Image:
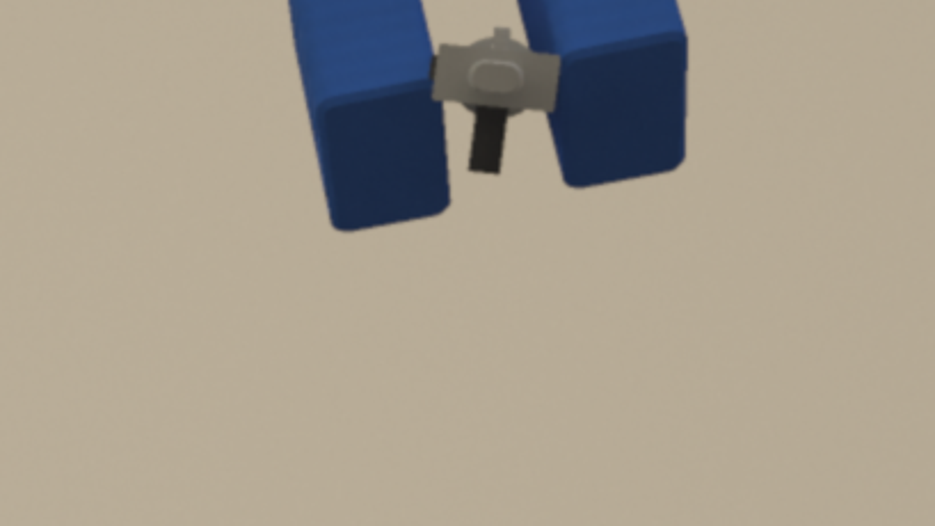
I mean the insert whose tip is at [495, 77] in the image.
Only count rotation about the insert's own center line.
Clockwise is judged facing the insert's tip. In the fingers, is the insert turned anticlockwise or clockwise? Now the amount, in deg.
clockwise, 17.1 degrees
